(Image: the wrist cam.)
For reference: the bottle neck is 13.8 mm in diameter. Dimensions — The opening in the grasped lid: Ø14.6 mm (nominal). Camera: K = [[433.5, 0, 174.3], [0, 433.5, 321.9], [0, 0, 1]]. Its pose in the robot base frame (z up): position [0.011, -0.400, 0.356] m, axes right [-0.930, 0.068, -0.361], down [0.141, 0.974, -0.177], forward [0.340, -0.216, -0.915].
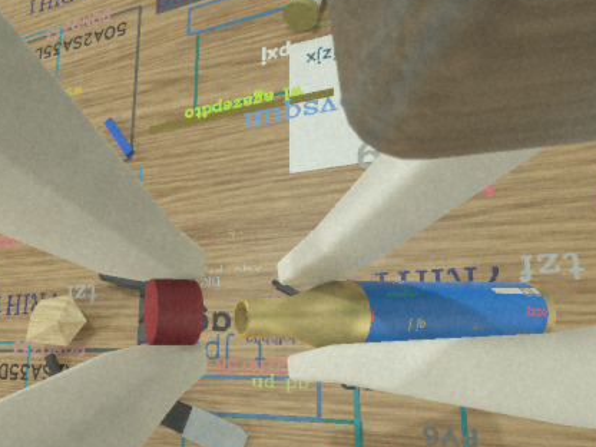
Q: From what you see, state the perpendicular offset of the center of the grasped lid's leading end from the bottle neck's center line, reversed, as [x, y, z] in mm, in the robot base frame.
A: [8.0, -1.5, -11.4]
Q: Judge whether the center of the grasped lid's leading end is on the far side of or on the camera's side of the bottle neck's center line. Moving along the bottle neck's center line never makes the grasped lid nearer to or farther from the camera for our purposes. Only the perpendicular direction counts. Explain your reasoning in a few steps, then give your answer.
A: Leading end at x=193, y=312, bottle neck at x=240, y=318
Gap along the axis ≈ 21.0 mm
Pushed straight on, it lands at x=258, y=312
Its miss has a component of 17.6 px towards the camera
Scale that way ≈ 1.27 px/mm
Offset = 17.6 / 1.27 = 13.9 mm
Final answer: Camera's side
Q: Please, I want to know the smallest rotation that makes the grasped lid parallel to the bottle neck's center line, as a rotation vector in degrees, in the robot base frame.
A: [-1, 1, 1]
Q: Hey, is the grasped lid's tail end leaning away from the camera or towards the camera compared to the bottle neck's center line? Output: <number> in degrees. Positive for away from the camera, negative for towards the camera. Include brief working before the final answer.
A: If it were straight, the grasped lid would be seen about 73° from end-on
It's seen about 72° from end-on
Its tail end leans 73 - 72 = 1° towards the camera, so its leading end points away from the camera
Final answer: -1
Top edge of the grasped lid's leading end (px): x=194, y=280
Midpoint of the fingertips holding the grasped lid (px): x=170, y=312
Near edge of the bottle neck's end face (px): x=249, y=318
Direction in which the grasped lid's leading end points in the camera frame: [0.96, 0.02, 0.26]
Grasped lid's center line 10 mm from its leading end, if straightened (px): x=160, y=313
